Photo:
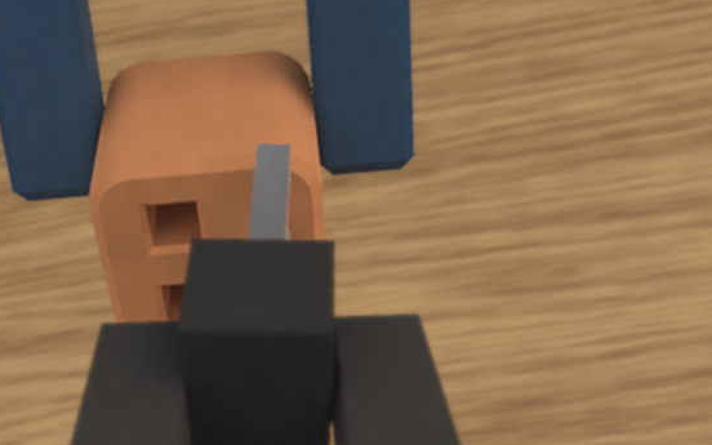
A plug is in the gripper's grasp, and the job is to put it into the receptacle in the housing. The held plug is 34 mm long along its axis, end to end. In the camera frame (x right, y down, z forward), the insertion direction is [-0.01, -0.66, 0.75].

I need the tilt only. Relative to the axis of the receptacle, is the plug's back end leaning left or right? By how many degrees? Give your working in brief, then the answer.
Tip at [274, 201]
30 mm back along its center line: [261, 398]
If it were straight, that would be at [284, 387]
The difference has a component of 22.4 px left
At about 10.77 px/mm, that's 22.4 / 10.77 = 2.1 mm
Its back end leans asin(2.1 / 30) = 4° that way, so its tip points right
So: Left, 4°
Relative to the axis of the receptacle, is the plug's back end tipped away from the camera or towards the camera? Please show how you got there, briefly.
If it were straight, the plug would be seen about 35° from end-on
It's seen about 37° from end-on
Its back end leans 37 - 35 = 2° away from the camera, so its tip points towards the camera
So: Away
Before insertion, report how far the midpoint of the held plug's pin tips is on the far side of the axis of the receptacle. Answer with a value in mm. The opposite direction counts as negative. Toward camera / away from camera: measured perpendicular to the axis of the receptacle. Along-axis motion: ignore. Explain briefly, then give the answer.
Tip at [274, 201], receptacle at [181, 268]
Gap along the axis ≈ 1.4 mm
Pushed straight in, it lands at [274, 194]
Its miss has a component of 74.2 px towards the camera
Scale that way ≈ 6.88 px/mm
Offset = 74.2 / 6.88 = 10.8 mm
So: -10.8
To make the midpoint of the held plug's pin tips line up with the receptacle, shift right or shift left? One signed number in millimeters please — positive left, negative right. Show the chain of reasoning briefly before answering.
Tip at [274, 201], receptacle at [181, 268]
Gap along the axis ≈ 1.4 mm
Pushed straight in, it lands at [274, 194]
Its miss has a component of 92.6 px right
Scale that way ≈ 8.5 px/mm
Offset = 92.6 / 8.5 = 10.9 mm
So: +10.9
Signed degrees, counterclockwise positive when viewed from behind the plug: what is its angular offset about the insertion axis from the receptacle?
-4
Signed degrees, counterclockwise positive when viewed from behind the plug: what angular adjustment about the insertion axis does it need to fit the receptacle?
+4
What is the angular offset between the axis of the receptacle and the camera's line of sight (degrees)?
38°
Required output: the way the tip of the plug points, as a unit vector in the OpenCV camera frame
[0.06, -0.70, 0.71]
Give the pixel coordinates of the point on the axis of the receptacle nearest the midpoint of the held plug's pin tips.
[180, 275]
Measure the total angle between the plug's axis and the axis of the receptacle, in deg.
5°
